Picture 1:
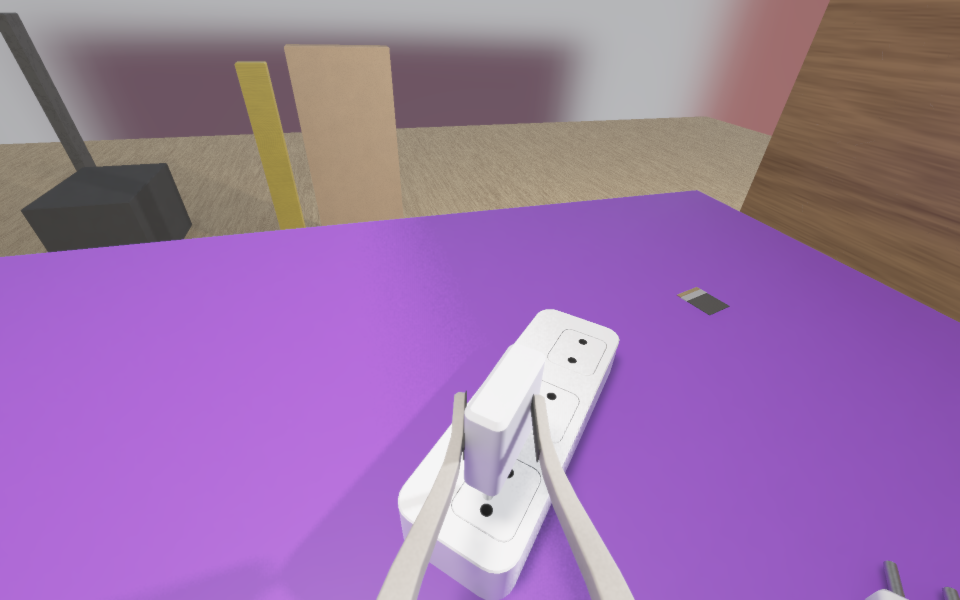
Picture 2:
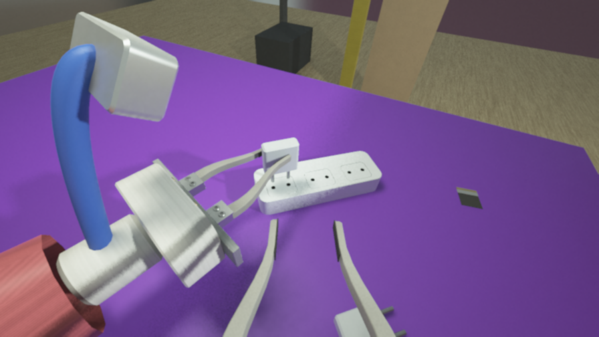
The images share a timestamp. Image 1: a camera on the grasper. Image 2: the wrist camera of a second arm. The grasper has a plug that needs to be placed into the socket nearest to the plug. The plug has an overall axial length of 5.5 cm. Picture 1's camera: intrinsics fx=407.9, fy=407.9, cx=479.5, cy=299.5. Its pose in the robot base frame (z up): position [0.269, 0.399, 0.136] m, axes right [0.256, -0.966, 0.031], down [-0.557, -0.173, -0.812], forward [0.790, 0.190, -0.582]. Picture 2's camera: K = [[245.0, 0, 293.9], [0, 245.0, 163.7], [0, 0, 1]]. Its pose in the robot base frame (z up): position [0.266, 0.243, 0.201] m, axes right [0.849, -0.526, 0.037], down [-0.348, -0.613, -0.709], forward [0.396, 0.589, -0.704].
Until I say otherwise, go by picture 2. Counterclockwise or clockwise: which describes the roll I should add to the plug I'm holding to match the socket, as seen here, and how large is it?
Clockwise, 2°.

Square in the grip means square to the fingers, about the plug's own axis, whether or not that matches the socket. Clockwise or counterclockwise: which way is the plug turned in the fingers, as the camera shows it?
clockwise

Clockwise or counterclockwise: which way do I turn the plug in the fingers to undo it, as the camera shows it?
counterclockwise
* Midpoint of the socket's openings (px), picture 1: (497, 490)
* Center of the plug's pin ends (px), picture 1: (498, 475)
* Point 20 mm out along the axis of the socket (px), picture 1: (500, 462)
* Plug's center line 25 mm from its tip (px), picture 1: (502, 437)
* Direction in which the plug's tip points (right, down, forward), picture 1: [-0.03, 0.81, 0.58]
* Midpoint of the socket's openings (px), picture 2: (280, 186)
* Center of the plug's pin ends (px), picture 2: (280, 179)
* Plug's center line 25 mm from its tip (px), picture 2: (280, 164)
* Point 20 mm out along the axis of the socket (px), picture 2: (280, 174)
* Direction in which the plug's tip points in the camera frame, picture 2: [-0.04, 0.71, 0.70]
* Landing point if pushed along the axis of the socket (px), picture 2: (280, 186)
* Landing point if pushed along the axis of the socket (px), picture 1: (496, 491)
